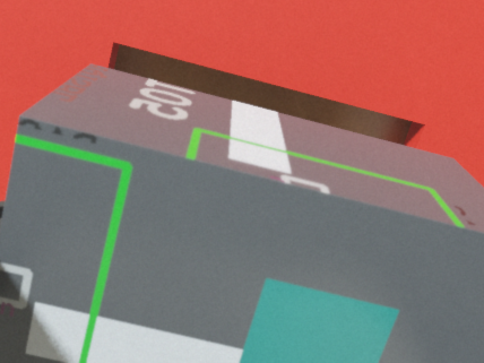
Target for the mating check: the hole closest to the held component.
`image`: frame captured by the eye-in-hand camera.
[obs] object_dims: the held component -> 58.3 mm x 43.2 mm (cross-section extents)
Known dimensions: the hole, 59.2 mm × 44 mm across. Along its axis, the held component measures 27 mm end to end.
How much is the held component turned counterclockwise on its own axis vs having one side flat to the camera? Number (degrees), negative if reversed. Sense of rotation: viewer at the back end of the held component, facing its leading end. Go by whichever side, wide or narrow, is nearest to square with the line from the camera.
-15
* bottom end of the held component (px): [240, 232]
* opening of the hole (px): [240, 191]
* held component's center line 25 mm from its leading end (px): [239, 338]
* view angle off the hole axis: 25°
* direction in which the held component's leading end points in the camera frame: [0.00, -0.26, 0.96]
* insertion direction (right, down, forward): [0.00, -0.26, 0.96]
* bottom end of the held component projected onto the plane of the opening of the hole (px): [240, 192]
